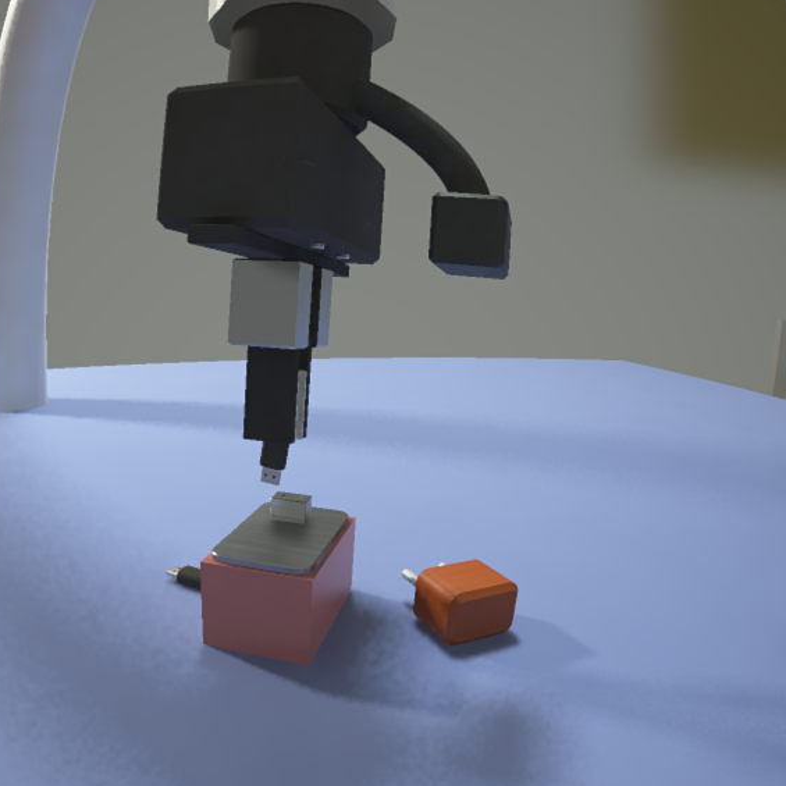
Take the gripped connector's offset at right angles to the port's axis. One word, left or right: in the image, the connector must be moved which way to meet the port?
right
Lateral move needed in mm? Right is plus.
9 mm
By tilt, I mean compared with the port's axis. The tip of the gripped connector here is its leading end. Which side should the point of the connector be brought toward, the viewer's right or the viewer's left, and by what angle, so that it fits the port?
The viewer's right, 7.5°
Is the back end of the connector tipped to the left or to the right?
right
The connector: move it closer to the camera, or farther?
Farther
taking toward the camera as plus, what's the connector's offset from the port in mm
+4 mm
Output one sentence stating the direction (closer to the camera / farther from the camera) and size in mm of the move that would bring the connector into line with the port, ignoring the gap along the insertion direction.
Move it 4 mm farther from the camera.
